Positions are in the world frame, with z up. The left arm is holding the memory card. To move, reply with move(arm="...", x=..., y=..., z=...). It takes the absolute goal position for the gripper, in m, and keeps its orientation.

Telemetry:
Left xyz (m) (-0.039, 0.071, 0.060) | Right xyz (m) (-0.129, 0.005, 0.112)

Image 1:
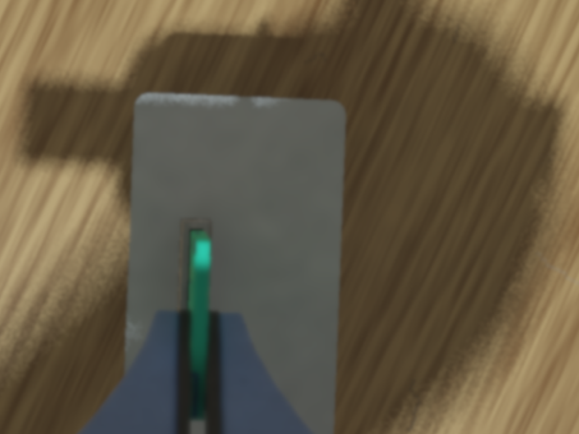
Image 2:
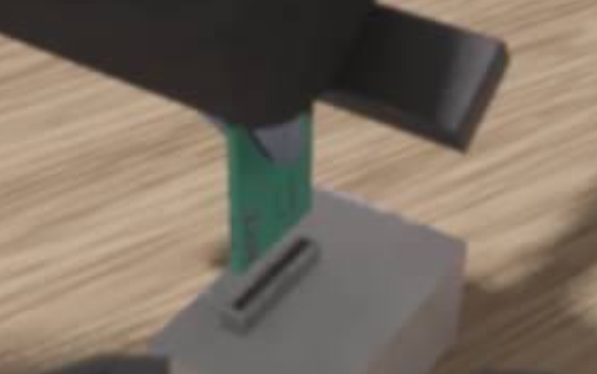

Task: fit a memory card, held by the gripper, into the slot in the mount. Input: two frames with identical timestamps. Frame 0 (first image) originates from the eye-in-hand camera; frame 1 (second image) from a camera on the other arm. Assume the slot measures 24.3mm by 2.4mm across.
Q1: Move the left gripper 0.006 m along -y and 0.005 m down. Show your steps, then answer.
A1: Now at (-0.039, 0.071, 0.060)
Move by (0.000, -0.006, -0.005)
x: -0.039 + 0.000 = -0.039
y: 0.071 - 0.006 = 0.065
z: 0.060 - 0.005 = 0.055
Answer: move(arm="left", x=-0.039, y=0.065, z=0.055)
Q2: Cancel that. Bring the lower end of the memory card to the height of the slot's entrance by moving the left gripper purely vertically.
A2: move(arm="left", x=-0.039, y=0.071, z=0.052)
